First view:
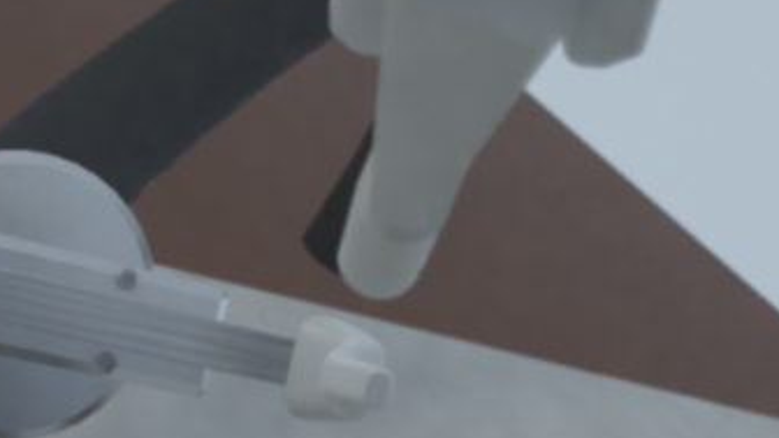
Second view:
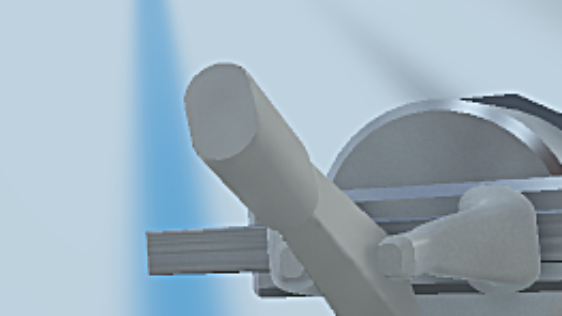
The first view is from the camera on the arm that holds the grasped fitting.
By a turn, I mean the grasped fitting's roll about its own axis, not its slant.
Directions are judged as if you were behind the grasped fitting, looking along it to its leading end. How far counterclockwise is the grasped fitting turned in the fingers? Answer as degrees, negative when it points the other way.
-19.5
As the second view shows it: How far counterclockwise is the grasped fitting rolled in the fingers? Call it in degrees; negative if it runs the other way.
19.5
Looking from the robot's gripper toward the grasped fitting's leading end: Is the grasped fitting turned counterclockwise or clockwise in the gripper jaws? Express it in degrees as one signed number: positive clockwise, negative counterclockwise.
19.5
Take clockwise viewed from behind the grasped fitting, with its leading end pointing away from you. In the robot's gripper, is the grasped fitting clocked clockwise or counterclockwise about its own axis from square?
clockwise
